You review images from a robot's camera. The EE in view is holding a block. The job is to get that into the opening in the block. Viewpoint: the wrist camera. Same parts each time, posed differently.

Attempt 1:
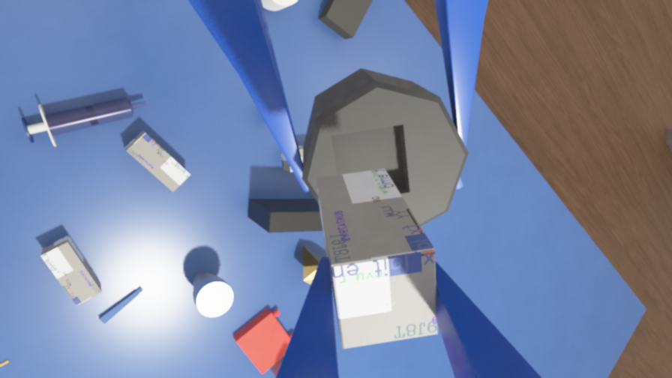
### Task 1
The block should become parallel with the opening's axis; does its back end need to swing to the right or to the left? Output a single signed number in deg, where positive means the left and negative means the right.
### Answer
+1.9
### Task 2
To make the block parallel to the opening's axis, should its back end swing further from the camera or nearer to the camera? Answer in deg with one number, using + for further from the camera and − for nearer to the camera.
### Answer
-2.3
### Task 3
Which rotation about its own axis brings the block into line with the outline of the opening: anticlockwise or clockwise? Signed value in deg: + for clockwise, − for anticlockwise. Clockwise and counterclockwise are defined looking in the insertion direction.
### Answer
-2.0
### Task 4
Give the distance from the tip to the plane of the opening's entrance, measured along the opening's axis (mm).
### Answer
35.5

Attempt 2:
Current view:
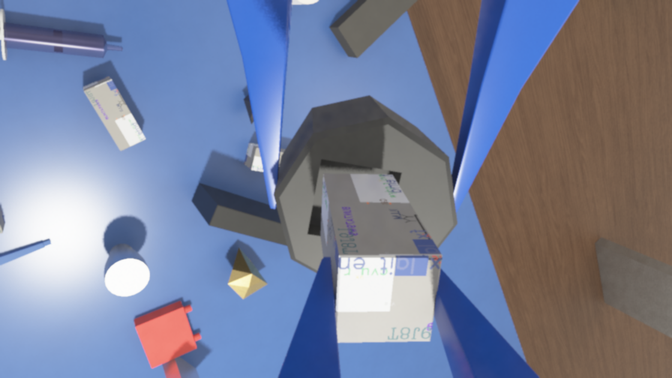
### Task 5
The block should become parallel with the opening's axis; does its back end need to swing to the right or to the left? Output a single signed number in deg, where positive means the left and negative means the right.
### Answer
+1.4
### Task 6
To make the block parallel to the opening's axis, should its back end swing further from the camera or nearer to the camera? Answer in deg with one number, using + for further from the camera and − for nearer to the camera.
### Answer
-1.8
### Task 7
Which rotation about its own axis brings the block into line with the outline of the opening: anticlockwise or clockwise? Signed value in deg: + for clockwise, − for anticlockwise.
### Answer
+8.0
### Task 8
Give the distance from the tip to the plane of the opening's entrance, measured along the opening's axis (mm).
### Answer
10.5

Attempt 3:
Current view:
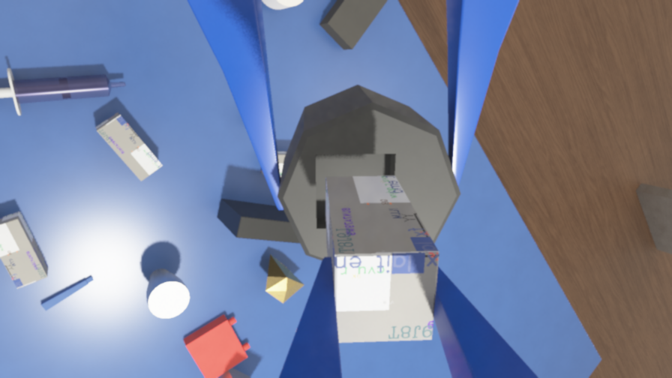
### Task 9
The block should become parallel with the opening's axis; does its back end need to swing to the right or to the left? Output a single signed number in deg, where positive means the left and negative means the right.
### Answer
0.0
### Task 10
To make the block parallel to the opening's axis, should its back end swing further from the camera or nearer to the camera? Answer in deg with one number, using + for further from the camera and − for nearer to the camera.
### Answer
0.0
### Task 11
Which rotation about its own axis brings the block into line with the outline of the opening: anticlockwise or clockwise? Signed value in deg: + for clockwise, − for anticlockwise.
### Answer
0.0
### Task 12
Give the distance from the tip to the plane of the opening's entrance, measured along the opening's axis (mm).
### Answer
16.3

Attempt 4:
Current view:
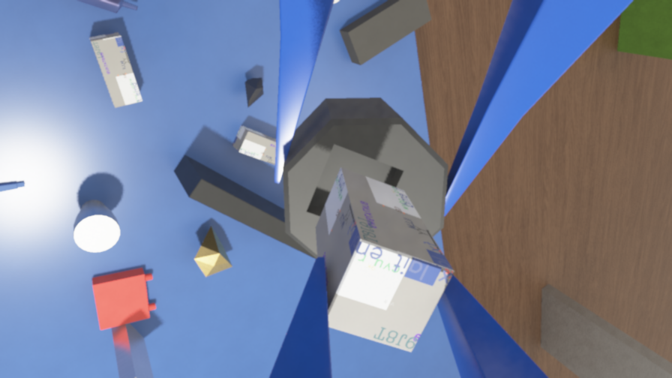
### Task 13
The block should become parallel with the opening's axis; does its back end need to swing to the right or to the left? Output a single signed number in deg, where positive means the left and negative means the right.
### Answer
+0.4
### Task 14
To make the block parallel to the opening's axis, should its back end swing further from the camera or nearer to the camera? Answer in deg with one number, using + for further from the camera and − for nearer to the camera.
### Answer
+0.1
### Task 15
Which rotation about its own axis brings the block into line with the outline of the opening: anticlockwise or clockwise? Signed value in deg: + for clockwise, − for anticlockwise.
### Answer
0.0
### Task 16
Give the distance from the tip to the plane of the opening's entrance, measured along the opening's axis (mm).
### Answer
24.0

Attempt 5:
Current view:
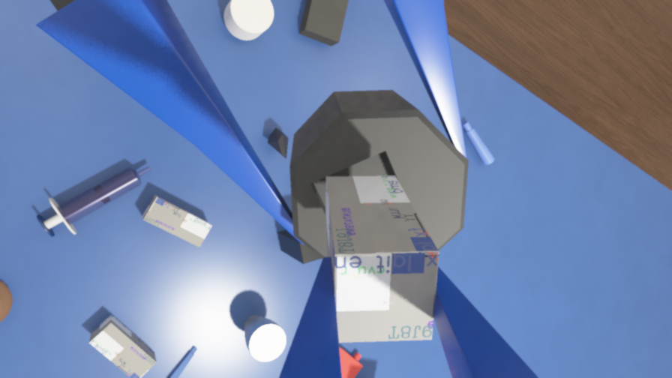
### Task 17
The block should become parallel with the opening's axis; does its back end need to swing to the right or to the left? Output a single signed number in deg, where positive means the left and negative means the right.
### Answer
0.0
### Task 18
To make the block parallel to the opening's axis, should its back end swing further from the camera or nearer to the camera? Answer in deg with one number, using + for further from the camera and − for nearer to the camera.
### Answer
0.0
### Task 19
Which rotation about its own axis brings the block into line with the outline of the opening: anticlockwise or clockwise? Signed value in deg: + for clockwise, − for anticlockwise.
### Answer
-24.0
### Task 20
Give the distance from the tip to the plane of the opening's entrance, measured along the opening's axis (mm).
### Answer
11.0

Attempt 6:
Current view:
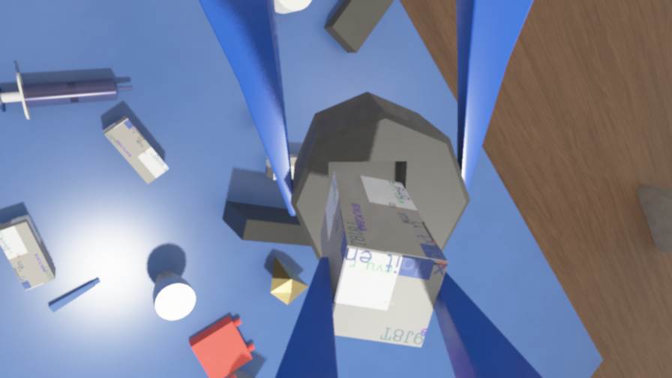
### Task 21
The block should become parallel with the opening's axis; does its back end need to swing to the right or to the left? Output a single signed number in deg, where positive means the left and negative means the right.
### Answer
0.0
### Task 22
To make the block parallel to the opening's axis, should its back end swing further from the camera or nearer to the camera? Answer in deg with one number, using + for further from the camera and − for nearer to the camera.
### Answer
0.0
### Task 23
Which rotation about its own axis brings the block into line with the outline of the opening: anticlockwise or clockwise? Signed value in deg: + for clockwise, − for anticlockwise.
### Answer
-11.6
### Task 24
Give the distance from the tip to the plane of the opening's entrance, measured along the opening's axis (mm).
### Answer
18.5
